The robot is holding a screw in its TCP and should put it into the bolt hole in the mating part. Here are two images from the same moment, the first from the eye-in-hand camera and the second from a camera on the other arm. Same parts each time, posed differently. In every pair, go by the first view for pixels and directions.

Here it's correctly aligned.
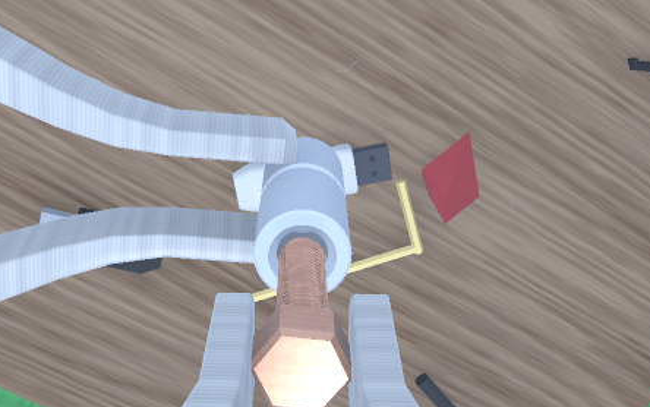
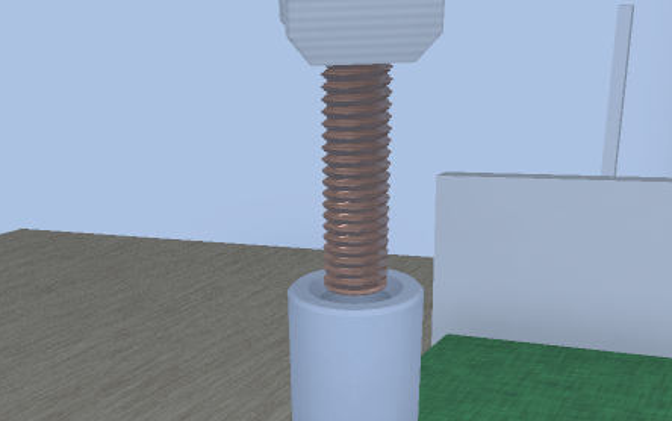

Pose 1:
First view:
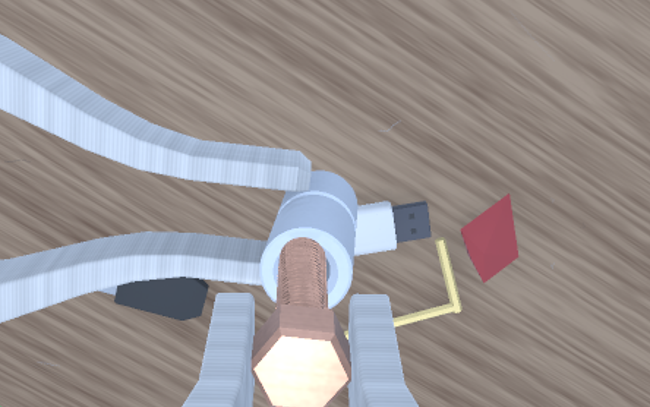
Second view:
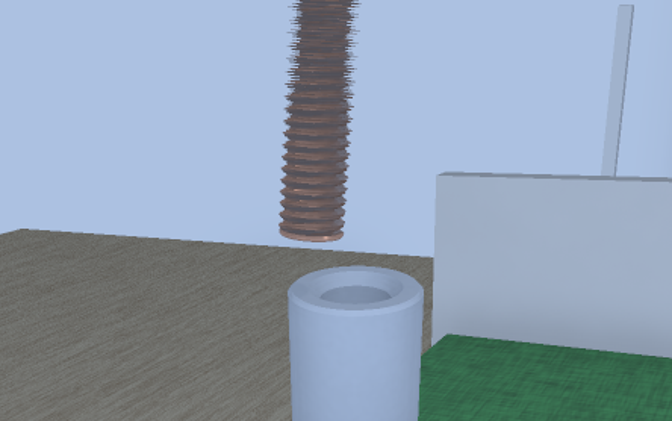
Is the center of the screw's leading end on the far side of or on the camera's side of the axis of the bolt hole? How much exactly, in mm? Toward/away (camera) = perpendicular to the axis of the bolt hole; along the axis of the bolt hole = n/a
3.9 mm to the camera's side
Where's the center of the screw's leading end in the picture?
(302, 257)
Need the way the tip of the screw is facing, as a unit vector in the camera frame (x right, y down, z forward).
[0.06, -0.46, 0.89]
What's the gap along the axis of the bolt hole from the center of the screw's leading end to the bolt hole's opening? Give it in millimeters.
5.0 mm

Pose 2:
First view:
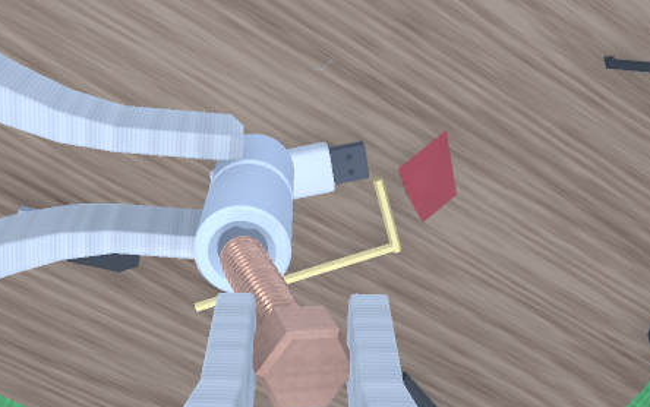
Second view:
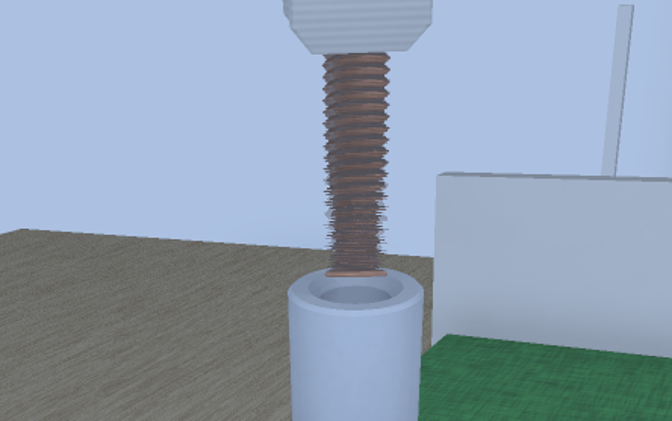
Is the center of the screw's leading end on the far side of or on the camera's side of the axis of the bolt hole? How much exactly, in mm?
0.0 mm
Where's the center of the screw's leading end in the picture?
(241, 256)
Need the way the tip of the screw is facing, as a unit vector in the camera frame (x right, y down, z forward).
[-0.25, -0.46, 0.85]
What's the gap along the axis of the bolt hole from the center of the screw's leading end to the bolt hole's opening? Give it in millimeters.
1.0 mm

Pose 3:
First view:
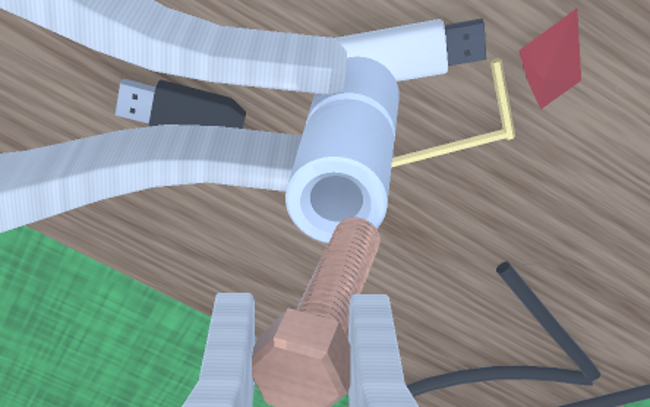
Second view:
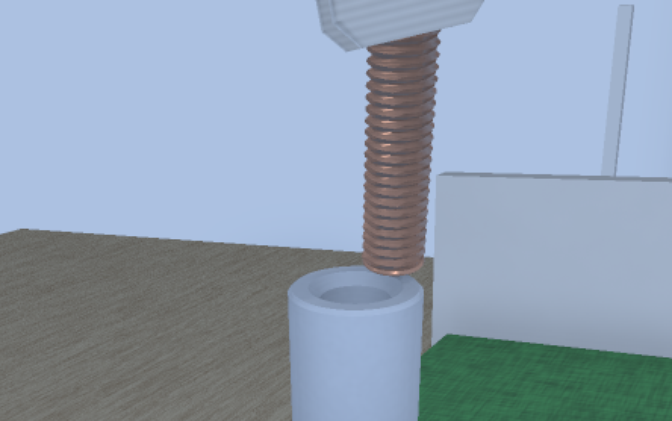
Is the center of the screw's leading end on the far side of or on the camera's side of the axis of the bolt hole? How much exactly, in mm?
3.5 mm to the far side
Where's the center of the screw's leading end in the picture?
(357, 236)
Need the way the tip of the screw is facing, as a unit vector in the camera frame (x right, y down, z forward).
[0.33, -0.58, 0.75]
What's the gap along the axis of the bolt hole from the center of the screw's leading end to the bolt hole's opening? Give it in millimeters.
1.2 mm

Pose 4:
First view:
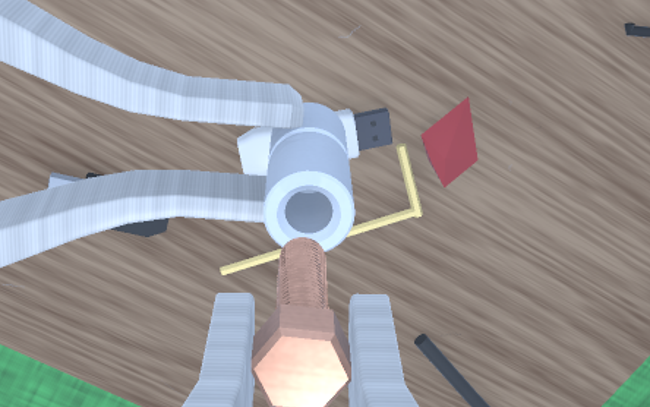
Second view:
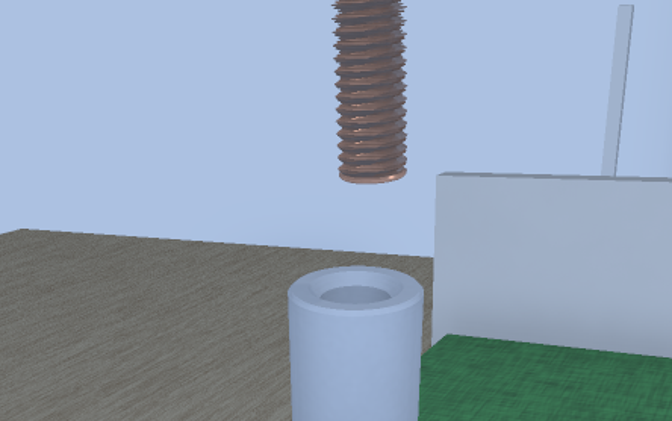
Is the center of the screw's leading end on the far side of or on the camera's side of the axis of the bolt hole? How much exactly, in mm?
1.3 mm to the far side
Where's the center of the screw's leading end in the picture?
(302, 257)
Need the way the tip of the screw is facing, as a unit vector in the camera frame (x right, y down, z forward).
[0.06, -0.46, 0.89]
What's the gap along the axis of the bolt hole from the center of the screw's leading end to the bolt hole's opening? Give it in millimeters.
10.1 mm

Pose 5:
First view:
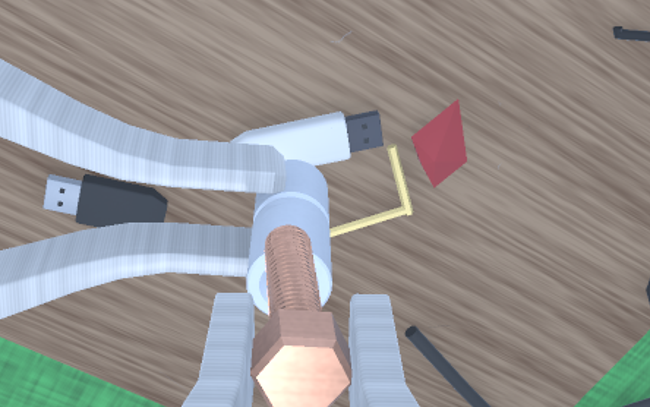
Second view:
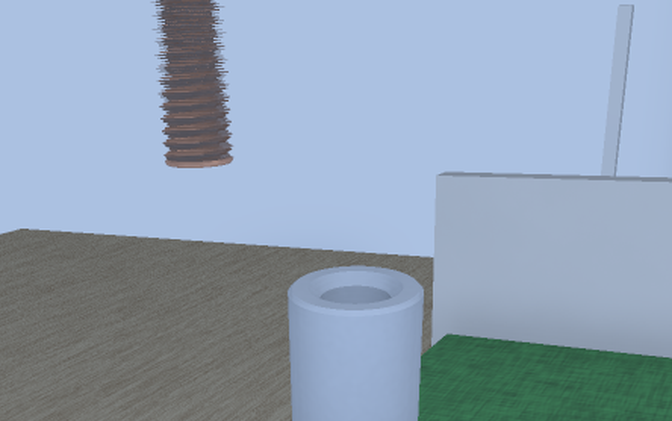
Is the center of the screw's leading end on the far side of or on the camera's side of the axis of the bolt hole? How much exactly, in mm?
13.4 mm to the camera's side
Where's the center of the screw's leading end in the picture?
(287, 244)
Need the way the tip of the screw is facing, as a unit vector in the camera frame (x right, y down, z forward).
[-0.02, -0.54, 0.84]
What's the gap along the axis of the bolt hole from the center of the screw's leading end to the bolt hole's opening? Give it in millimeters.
11.6 mm
